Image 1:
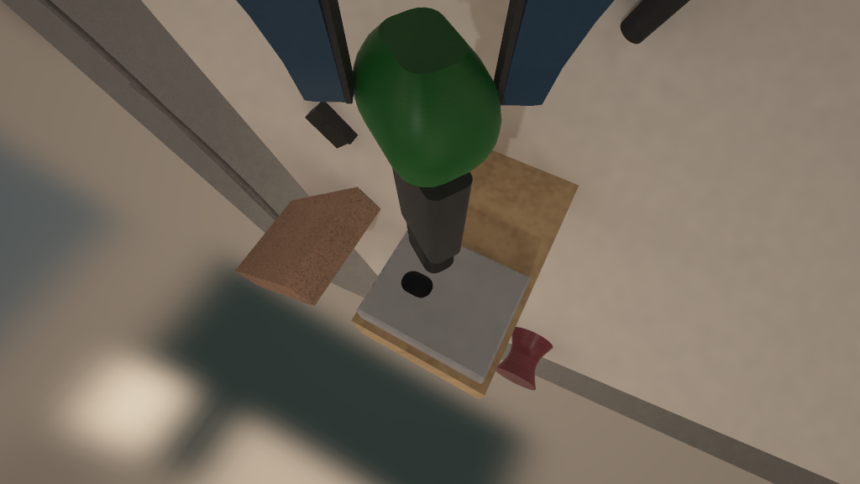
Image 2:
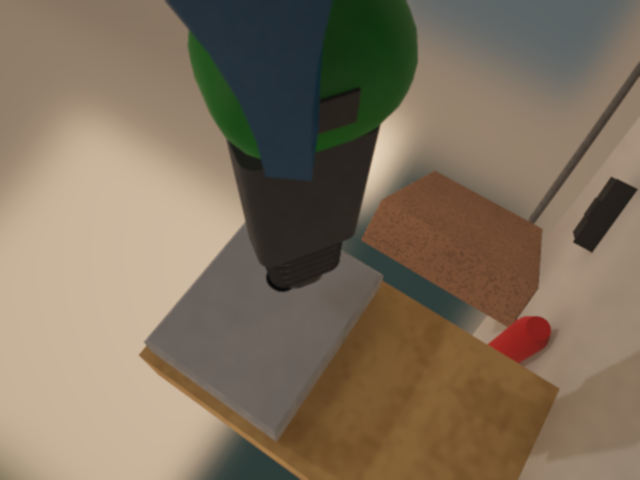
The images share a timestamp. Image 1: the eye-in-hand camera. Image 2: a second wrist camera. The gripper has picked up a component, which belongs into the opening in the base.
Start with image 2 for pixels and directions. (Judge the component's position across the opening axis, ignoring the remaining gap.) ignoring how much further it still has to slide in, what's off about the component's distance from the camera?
it's too close
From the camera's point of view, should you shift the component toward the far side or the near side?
The far side
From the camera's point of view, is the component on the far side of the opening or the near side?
The near side
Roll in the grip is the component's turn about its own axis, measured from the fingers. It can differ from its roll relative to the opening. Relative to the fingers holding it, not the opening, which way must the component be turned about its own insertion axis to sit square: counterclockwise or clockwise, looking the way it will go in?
Clockwise
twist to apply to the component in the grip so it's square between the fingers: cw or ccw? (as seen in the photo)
cw
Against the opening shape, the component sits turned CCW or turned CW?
CW
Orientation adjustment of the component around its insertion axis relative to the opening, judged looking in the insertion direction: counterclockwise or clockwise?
counterclockwise
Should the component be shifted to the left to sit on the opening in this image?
Yes
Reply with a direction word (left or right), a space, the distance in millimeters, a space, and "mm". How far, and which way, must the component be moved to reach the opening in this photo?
left 4 mm
